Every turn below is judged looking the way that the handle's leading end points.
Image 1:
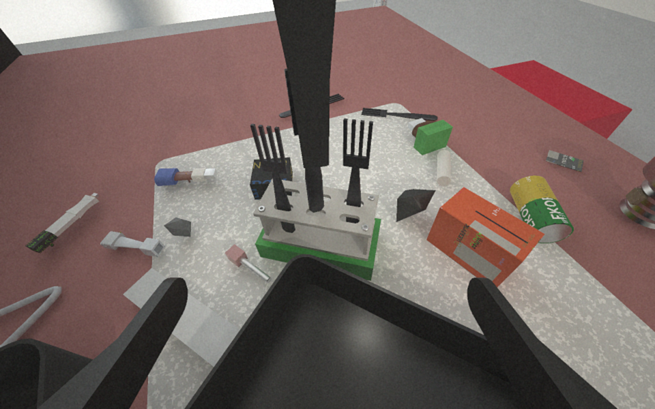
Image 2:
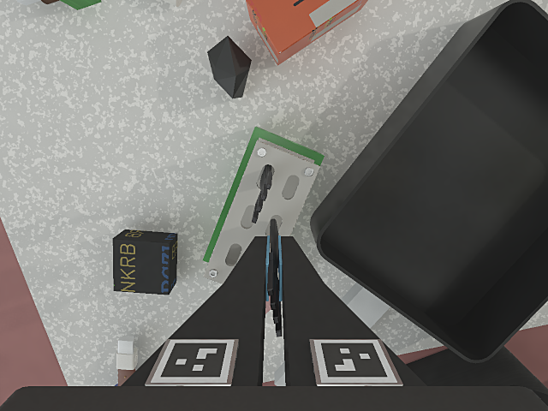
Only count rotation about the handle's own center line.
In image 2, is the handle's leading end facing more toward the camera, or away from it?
Away
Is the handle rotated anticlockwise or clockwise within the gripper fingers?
Anticlockwise
